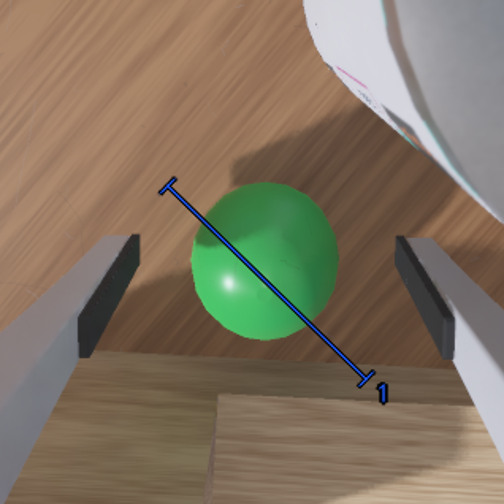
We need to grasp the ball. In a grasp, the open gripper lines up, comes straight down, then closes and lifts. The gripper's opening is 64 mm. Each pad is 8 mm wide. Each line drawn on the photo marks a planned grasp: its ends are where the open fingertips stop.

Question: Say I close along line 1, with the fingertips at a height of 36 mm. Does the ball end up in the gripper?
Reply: No.
